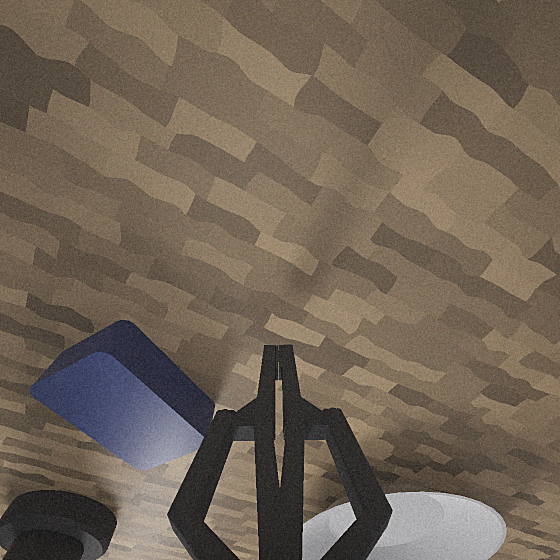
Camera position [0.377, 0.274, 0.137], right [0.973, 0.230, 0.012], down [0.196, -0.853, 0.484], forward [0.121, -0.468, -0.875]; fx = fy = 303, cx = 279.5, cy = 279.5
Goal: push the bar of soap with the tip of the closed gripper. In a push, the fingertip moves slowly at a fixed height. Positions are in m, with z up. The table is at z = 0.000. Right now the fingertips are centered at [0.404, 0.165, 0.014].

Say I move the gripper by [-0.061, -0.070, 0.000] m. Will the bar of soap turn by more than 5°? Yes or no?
Yes

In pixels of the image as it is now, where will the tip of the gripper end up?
[157, 419]

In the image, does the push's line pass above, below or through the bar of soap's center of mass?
Below it

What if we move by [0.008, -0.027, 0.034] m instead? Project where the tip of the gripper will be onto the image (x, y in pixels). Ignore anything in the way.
[282, 443]
